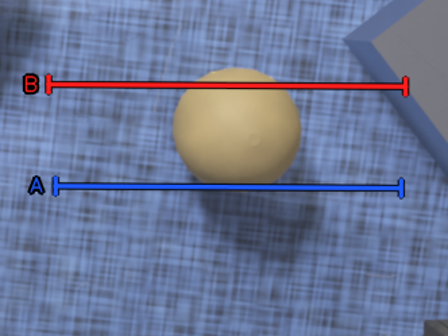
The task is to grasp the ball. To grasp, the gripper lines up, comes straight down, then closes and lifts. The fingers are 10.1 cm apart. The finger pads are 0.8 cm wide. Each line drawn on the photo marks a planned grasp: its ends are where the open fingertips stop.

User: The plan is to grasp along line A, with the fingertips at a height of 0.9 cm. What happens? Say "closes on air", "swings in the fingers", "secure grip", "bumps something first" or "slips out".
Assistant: slips out
